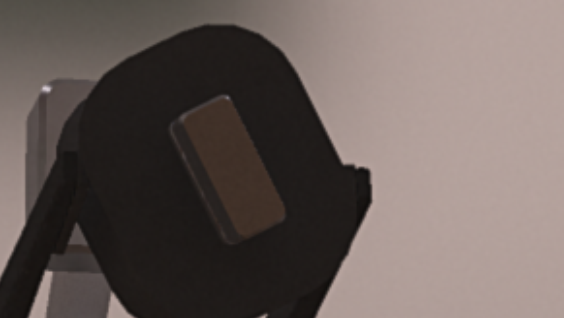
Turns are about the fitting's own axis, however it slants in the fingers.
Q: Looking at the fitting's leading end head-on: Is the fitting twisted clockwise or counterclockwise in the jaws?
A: Counterclockwise
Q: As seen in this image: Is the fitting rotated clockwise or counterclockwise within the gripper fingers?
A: Counterclockwise
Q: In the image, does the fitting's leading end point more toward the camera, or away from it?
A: Toward
